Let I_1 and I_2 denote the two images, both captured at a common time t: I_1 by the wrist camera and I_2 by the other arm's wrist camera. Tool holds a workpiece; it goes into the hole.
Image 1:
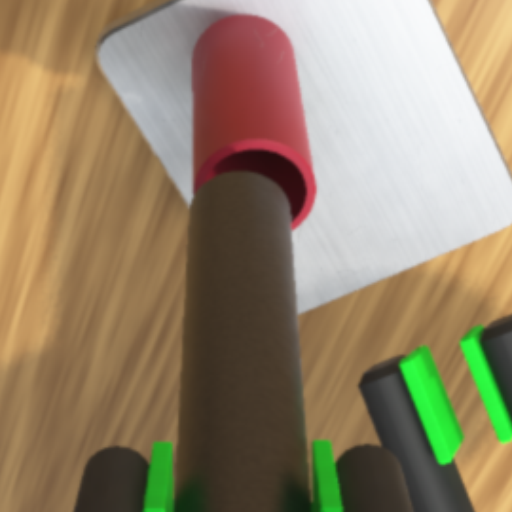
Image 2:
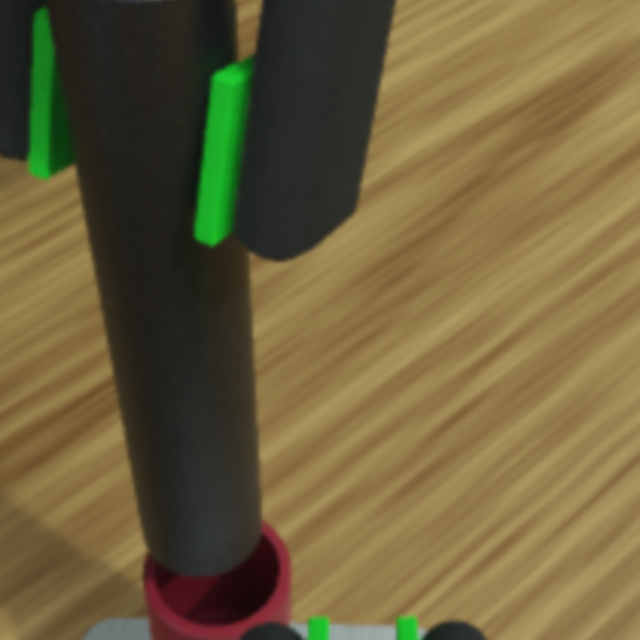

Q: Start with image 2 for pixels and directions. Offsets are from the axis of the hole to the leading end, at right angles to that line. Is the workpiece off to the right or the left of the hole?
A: It's off to the left.
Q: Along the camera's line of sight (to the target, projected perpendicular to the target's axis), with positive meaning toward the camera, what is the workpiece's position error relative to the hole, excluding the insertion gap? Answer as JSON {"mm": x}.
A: {"mm": -3}
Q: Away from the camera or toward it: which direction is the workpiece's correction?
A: Toward the camera.
